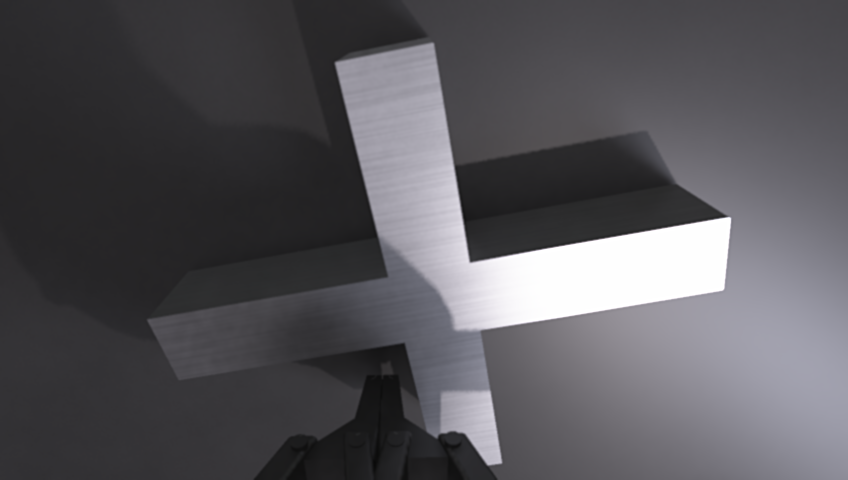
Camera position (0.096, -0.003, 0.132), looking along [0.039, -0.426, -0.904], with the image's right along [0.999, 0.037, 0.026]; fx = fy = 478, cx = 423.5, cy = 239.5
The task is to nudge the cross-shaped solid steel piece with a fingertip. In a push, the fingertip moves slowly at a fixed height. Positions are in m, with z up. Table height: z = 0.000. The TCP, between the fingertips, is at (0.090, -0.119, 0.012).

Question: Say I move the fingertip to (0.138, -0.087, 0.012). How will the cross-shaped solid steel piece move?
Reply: It slides, and turns counterclockwise by about 35° (seen from above).
